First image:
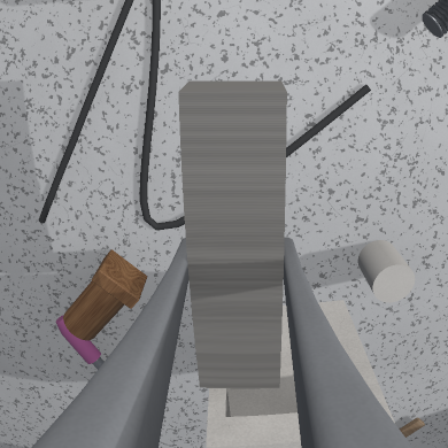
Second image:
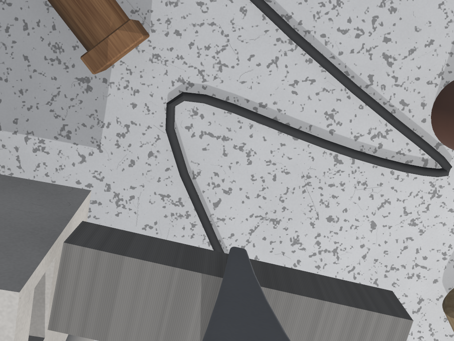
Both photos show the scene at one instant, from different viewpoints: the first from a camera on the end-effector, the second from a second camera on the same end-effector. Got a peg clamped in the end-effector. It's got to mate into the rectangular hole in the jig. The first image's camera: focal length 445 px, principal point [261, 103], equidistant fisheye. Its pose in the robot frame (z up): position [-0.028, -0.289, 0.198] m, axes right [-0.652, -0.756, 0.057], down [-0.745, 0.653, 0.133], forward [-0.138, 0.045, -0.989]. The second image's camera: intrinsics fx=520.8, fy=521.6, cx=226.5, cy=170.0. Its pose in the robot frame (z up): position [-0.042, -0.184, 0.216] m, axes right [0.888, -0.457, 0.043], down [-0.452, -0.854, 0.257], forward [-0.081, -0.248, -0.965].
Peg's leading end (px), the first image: [240, 369]
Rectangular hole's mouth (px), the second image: [40, 315]
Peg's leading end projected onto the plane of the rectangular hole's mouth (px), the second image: [54, 271]

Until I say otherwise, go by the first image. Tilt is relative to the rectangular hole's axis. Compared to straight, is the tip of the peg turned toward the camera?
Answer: No

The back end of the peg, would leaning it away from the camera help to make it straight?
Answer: Yes
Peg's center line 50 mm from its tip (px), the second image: [245, 312]
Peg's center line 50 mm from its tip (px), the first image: [236, 238]

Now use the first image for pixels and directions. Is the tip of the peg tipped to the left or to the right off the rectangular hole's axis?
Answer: Left

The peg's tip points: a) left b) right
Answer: a
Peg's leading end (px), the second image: [65, 273]
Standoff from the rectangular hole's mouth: 3 mm
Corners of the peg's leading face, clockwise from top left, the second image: [82, 220], [67, 299], [47, 329], [63, 242]
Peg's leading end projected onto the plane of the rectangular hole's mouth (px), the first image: [240, 376]
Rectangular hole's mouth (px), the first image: [266, 395]
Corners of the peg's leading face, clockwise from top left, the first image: [204, 351], [276, 351], [279, 388], [199, 387]

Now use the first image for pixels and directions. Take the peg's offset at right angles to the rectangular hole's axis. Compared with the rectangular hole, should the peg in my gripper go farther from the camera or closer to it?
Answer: It should go closer to the camera.

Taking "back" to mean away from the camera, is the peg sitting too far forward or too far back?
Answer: too far back
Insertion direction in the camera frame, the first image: [0.04, 0.99, 0.14]

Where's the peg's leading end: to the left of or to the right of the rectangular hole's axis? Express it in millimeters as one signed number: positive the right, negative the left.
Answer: -8

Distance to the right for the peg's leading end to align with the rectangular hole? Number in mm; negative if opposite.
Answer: 8
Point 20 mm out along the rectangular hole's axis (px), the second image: [118, 327]
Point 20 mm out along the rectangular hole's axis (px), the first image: [264, 348]

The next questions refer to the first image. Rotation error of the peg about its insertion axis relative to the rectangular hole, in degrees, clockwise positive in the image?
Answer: +2

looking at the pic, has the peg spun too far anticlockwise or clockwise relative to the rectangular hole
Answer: clockwise

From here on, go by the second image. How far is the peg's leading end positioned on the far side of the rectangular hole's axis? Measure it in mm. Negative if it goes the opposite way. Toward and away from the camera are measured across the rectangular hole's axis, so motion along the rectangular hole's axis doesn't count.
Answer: 5

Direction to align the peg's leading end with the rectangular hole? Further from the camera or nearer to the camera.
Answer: Nearer

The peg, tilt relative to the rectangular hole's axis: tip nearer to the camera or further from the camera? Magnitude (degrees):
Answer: Further, 2 degrees
